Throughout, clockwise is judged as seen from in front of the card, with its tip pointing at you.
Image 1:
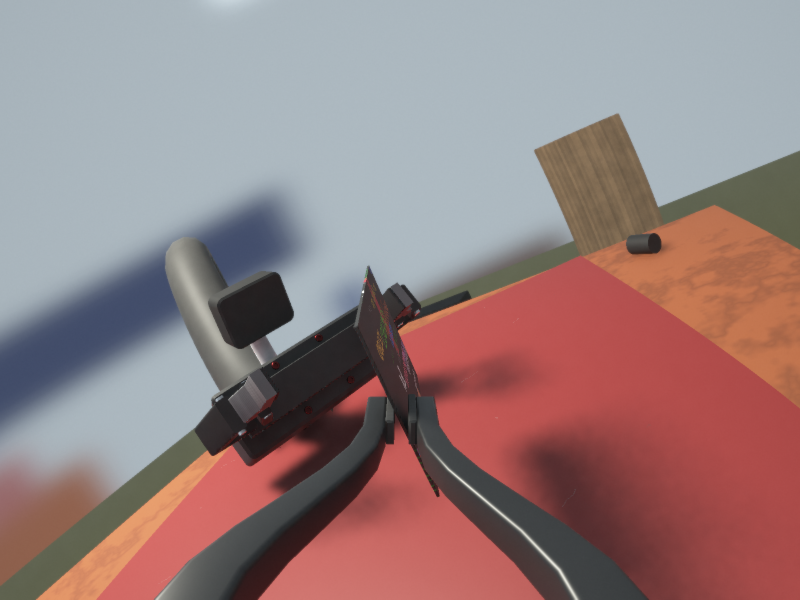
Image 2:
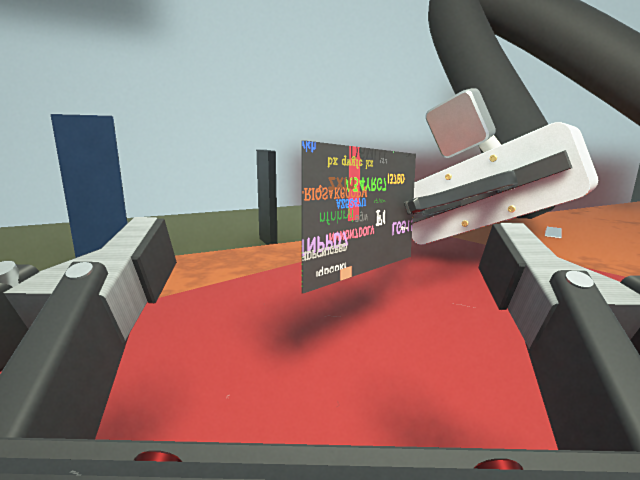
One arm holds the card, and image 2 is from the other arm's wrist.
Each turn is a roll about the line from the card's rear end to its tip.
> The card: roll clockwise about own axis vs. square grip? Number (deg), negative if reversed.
22
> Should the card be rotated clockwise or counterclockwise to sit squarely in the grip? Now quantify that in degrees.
Counterclockwise, 22°
